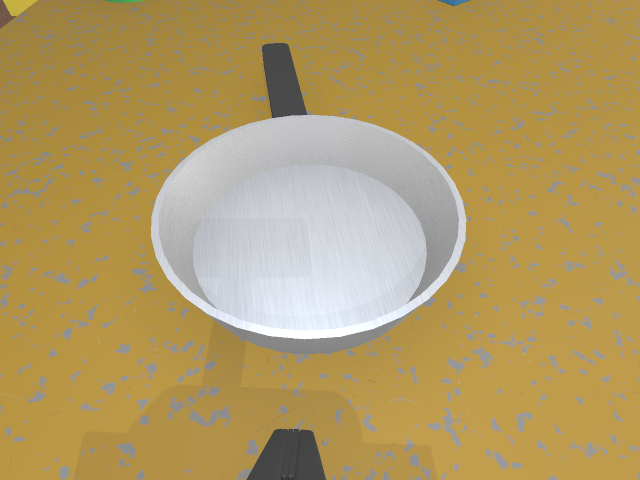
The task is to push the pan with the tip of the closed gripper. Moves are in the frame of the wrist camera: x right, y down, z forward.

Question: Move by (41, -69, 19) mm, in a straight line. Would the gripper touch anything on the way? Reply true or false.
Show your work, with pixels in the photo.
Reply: Path of the gripper's tip: (293, 433) to (395, 246)
Height above the table: 13 mm to 45 mm
After 37 mm, a finger hits the pan at (338, 338).
Answer: true

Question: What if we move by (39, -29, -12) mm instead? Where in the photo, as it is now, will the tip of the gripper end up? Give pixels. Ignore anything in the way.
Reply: (405, 363)

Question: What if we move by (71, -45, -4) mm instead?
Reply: (491, 312)

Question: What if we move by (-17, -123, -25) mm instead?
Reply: (231, 70)

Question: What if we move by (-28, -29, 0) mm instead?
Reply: (218, 356)
